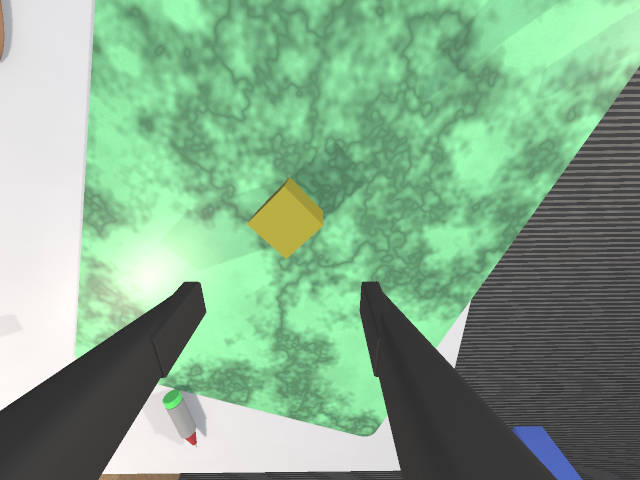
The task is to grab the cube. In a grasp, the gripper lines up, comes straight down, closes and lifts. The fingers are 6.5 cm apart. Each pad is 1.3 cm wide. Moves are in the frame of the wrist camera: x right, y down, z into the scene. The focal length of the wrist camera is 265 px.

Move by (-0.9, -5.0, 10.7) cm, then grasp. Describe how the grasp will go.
It's held firmly, and lifts cleanly.

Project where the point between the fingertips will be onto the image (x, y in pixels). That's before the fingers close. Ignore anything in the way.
(289, 207)

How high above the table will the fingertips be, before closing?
0.7 cm
